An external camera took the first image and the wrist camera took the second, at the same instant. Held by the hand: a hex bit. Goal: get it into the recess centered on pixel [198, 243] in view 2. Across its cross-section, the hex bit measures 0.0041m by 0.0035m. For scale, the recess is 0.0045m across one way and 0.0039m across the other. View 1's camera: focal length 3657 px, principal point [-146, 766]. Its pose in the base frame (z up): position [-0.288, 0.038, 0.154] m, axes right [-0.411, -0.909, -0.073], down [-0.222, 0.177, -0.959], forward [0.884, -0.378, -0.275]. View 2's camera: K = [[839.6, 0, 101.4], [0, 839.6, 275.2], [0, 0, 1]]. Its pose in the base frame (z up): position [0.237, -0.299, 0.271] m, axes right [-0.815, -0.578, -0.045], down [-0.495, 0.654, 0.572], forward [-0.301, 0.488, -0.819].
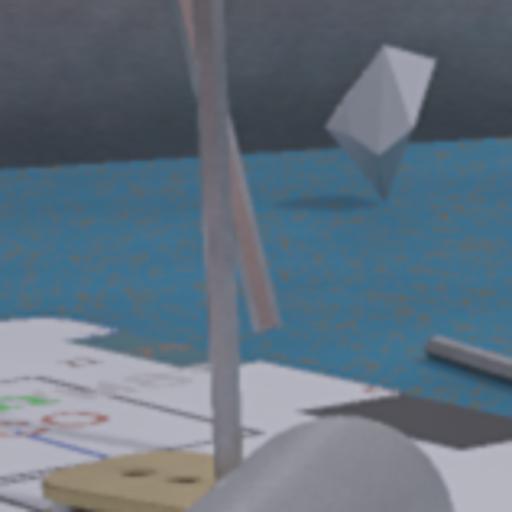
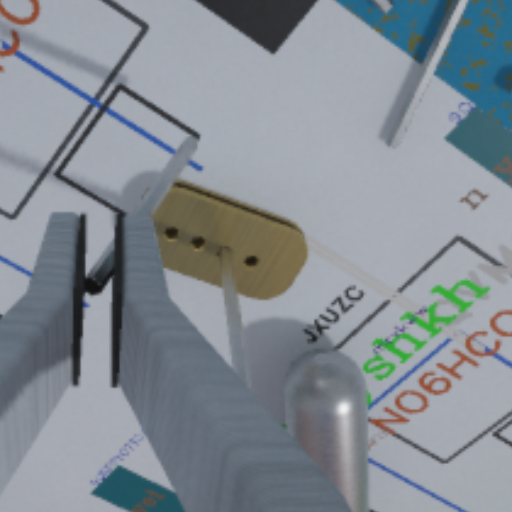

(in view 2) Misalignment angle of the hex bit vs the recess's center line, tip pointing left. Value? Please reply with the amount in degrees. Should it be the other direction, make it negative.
-14
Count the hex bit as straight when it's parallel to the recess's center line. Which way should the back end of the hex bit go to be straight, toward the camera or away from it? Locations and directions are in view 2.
Away from the camera, by 9°.
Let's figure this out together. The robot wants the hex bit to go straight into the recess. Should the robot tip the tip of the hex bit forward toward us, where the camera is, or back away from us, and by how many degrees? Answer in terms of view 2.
Forward toward us, 9 degrees.
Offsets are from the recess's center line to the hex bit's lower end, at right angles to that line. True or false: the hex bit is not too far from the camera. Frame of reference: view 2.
True
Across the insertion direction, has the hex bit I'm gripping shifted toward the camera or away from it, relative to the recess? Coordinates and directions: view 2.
It has shifted toward the camera.
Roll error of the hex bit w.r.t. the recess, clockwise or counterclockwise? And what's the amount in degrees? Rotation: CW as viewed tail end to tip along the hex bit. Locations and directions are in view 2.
Unclear from this view: probably between 9° clockwise and 42° counterclockwise. I'd look again from closer, or from another side.
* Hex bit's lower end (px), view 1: [267, 329]
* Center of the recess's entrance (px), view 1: [183, 479]
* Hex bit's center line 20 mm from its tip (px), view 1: [234, 194]
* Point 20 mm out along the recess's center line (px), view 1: [175, 334]
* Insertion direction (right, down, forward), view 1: [0.07, 0.96, 0.27]
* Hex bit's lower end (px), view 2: [191, 142]
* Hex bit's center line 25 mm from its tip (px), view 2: [169, 175]
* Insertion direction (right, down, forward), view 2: [0.05, -0.57, 0.82]
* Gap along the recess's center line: 13 mm
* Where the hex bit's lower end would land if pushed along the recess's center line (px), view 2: [189, 121]
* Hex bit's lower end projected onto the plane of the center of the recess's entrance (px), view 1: [271, 420]
